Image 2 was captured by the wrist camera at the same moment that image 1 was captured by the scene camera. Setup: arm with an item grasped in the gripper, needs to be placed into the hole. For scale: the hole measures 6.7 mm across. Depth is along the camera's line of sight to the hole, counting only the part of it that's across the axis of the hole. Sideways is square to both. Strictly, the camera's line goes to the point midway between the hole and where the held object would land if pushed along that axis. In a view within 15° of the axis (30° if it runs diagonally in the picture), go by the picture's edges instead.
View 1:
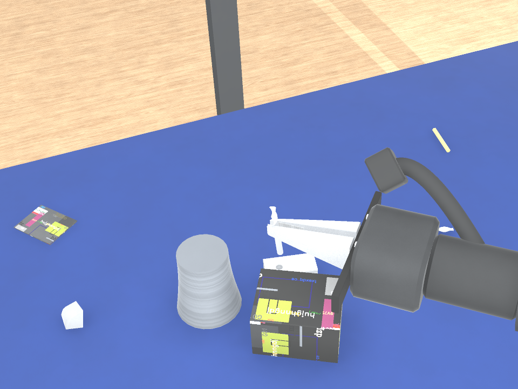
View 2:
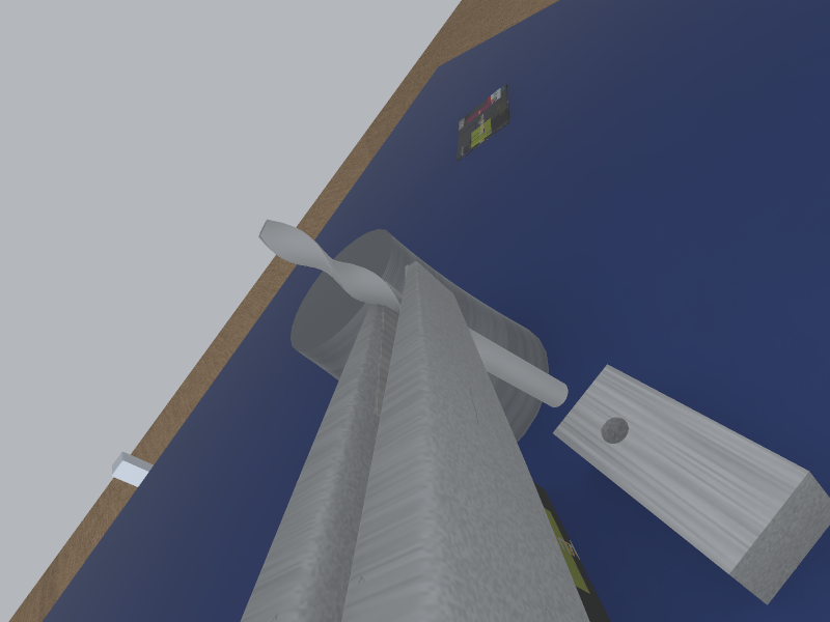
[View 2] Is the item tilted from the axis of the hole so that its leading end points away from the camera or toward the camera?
toward
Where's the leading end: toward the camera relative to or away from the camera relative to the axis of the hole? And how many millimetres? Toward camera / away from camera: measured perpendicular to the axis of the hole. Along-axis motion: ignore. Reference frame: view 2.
toward, 1.3 mm
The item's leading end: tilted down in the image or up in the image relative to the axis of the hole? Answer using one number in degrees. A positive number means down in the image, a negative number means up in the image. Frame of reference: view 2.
-9
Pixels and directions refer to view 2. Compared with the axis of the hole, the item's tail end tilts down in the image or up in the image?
down
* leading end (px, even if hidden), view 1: (280, 252)
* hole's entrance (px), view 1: (279, 267)
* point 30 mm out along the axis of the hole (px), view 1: (278, 244)
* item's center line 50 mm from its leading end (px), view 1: (274, 220)
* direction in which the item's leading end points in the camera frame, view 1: [0.12, 0.63, 0.77]
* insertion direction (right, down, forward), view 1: [0.04, 0.75, 0.66]
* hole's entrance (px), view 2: (614, 430)
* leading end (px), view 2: (559, 395)
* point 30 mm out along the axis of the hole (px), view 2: (542, 364)
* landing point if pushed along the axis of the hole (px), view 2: (610, 441)
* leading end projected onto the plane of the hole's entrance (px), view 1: (280, 269)
